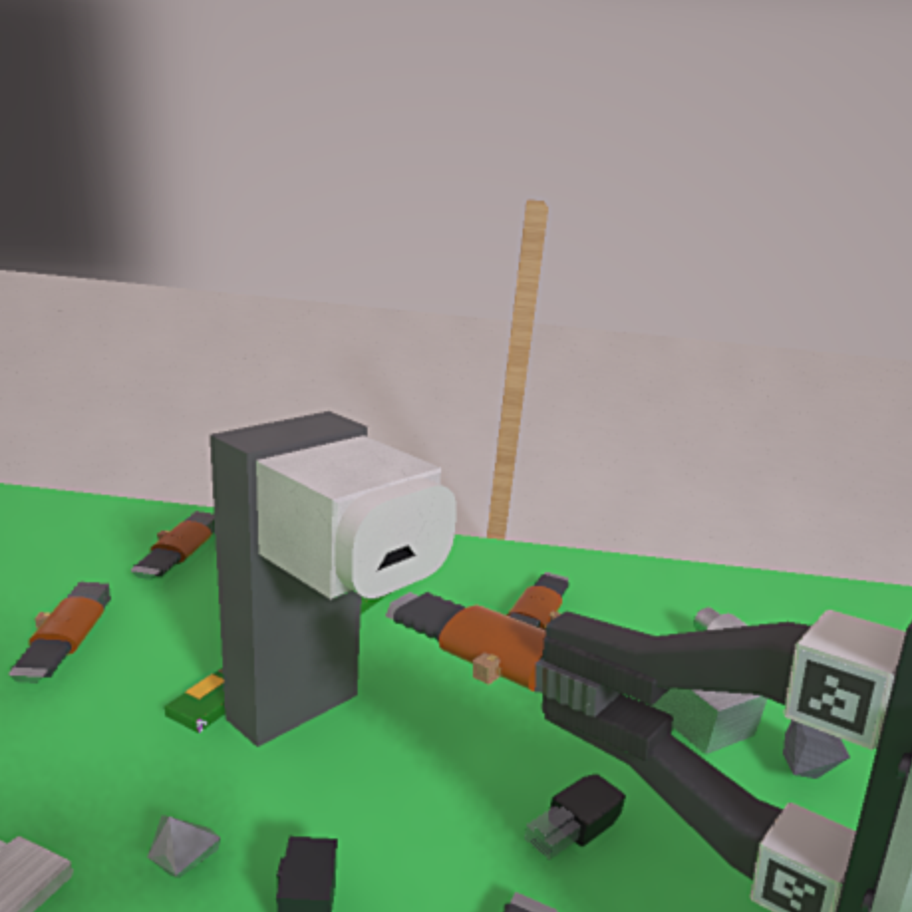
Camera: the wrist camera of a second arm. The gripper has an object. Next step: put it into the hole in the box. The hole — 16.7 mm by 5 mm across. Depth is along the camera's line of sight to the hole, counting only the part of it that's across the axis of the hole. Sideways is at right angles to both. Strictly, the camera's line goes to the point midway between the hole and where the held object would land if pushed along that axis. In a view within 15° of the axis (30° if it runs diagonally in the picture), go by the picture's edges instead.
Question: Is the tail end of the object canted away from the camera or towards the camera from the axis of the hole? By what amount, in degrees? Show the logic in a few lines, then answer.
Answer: If it were straight, the object would be seen about 53° from end-on
It's seen about 50° from end-on
Its tail end leans 53 - 50 = 3° towards the camera, so its leading end points away from the camera
Final answer: 3 degrees towards
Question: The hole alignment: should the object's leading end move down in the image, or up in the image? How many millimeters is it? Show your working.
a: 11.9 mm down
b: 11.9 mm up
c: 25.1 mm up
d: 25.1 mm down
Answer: Leading end at (400,602), hole at (397,556)
Gap along the axis ≈ 7.7 mm
Pushed straight in, it lands at (383,592)
Its miss has a component of 38.3 px down in the image
Scale that way ≈ 3.21 px/mm
Offset = 38.3 / 3.21 = 11.9 mm
Final answer: b
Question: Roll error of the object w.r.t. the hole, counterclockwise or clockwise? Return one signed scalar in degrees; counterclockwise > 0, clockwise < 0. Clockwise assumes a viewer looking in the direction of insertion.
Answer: 3
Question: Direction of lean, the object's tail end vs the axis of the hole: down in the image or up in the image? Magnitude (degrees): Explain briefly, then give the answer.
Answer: Leading end at (400,602)
50 mm back along its center line: (533,657)
If it were straight, that would be at (527,676)
The difference has a component of 19.4 px up in the image
At about 3.73 px/mm, that's 19.4 / 3.73 = 5.2 mm
Its tail end leans asin(5.2 / 50) = 6° that way, so its leading end points down in the image
Final answer: 6 degrees up
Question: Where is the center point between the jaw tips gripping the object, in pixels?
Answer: (555,666)
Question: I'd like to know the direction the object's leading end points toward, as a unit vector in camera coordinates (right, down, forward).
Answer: [-0.74, -0.26, 0.62]
